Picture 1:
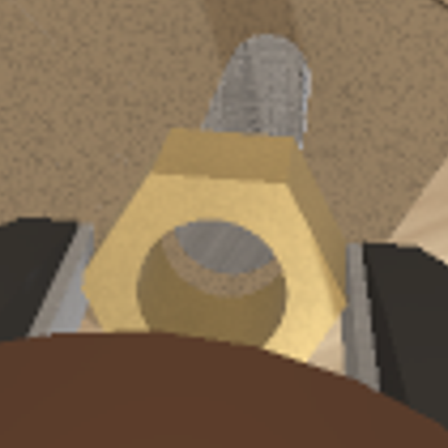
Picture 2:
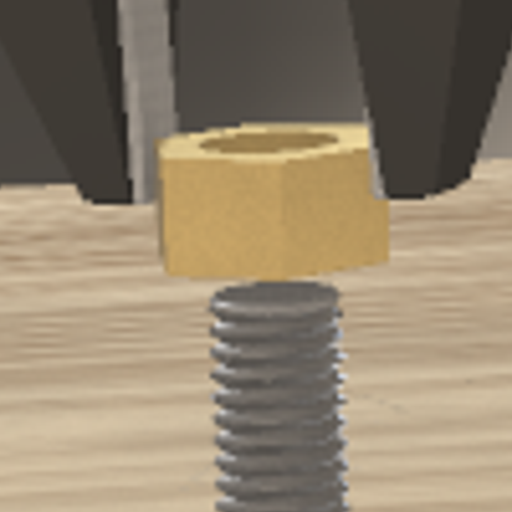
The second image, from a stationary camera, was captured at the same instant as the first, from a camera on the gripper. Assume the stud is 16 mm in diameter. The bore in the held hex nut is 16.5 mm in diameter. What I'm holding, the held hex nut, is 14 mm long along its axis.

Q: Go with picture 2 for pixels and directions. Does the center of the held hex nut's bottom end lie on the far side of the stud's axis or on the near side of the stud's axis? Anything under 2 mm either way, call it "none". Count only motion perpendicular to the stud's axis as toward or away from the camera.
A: none

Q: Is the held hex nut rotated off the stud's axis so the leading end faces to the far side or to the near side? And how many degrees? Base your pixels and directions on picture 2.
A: 0°

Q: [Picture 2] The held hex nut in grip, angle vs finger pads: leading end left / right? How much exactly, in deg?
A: Left, 3°
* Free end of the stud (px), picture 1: (230, 218)
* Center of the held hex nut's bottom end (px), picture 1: (227, 232)
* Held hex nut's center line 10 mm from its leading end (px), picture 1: (216, 275)
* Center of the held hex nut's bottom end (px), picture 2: (273, 258)
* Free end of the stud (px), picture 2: (274, 292)
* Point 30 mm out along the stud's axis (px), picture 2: (264, 35)
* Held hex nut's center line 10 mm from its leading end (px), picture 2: (269, 172)
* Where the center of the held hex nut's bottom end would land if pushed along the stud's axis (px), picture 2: (274, 292)
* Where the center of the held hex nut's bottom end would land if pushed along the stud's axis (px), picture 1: (231, 217)
